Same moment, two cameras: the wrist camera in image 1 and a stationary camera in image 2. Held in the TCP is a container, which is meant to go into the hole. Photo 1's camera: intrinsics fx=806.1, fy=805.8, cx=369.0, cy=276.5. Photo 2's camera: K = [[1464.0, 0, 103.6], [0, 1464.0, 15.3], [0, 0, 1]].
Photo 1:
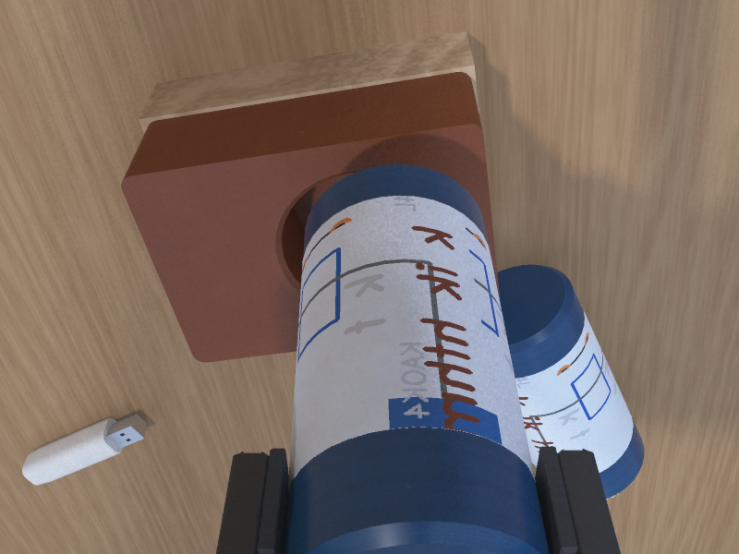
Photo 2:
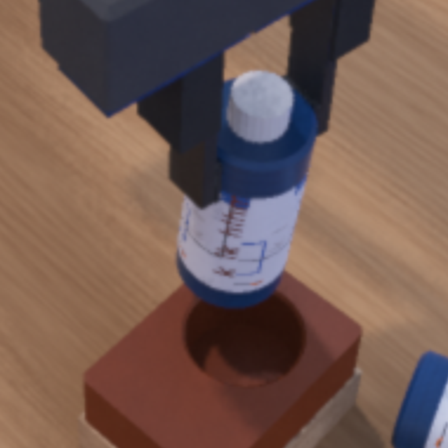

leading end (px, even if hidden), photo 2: (229, 264)
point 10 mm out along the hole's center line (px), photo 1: (366, 273)
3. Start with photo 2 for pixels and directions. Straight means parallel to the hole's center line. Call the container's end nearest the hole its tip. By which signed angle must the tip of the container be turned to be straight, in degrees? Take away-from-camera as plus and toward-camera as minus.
-2°
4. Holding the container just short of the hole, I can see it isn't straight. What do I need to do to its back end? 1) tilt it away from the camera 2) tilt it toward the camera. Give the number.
1
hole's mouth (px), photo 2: (243, 332)
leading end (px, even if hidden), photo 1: (394, 233)
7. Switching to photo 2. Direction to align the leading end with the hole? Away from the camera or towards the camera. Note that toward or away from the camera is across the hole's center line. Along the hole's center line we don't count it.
towards
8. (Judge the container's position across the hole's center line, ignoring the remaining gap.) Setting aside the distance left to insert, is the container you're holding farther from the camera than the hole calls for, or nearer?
Farther
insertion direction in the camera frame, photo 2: [0.02, 0.71, 0.70]
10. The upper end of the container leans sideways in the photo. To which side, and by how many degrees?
Right, 4°
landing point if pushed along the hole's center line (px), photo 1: (392, 190)
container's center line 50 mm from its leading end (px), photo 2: (245, 181)
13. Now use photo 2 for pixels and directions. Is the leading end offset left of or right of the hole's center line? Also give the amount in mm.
left, 7.1 mm
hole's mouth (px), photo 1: (366, 248)
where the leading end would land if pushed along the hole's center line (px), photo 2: (227, 292)
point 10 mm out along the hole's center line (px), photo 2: (245, 316)
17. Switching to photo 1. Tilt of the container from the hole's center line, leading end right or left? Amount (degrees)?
left, 1°
